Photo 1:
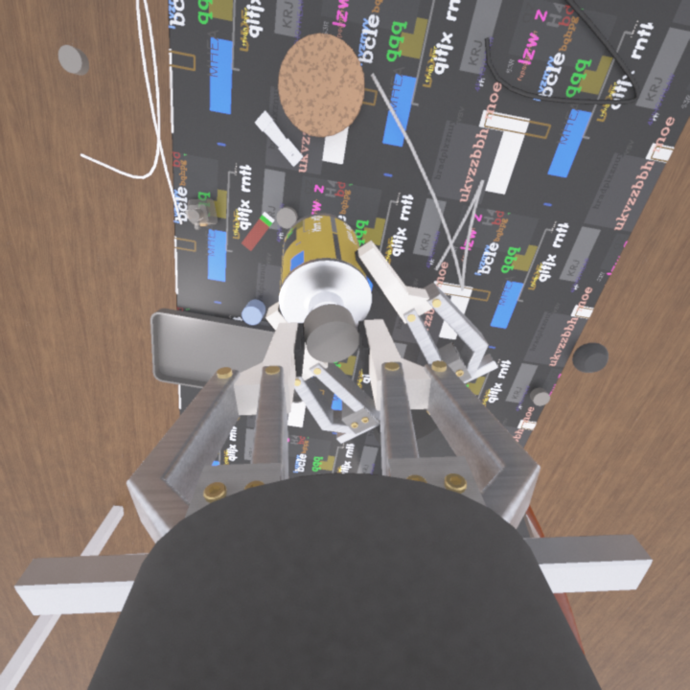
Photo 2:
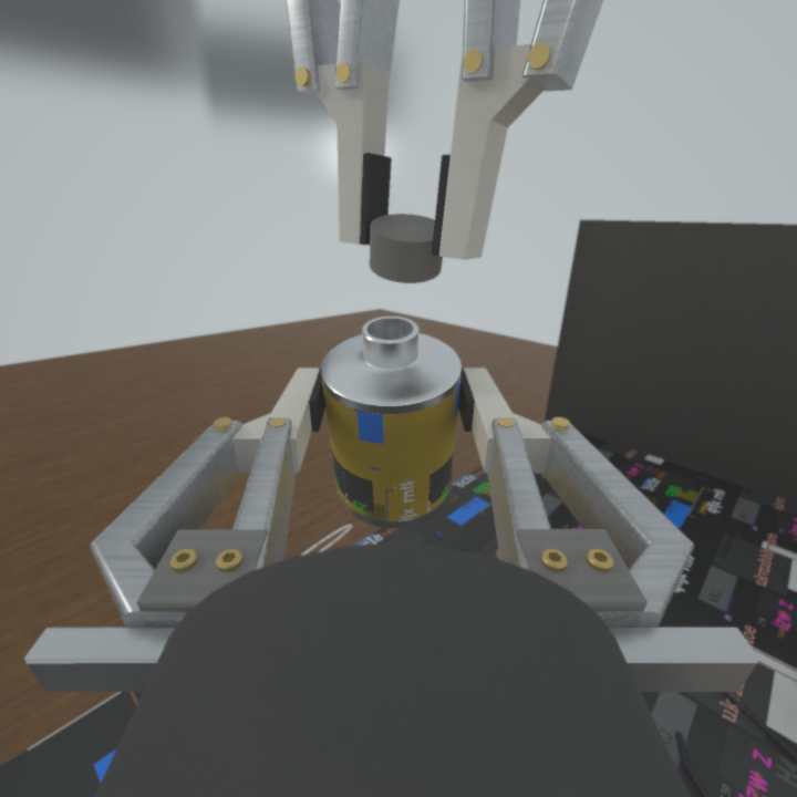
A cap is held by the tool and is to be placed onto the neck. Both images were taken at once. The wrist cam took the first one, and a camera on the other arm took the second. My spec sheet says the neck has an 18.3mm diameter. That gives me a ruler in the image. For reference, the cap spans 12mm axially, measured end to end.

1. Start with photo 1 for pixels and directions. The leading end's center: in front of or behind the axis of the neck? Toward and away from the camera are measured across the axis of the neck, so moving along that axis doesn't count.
in front

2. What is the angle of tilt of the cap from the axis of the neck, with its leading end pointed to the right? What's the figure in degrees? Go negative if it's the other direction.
-6

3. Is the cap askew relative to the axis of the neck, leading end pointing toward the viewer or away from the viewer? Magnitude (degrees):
toward, 1 deg

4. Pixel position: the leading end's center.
(328, 324)

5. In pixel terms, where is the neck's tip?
(327, 317)

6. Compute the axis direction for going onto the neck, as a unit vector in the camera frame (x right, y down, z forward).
[-0.08, -0.65, 0.75]

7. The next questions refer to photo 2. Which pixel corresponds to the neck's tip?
(390, 328)

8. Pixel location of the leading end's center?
(405, 267)

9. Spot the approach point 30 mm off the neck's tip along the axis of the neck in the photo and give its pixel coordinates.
(387, 232)

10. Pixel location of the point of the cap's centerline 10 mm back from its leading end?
(407, 235)

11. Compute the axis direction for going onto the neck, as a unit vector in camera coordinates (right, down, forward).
[0.02, 0.80, 0.60]

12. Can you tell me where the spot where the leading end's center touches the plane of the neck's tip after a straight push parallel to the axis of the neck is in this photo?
(405, 317)

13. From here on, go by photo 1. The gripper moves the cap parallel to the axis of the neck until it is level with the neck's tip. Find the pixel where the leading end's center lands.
(326, 302)
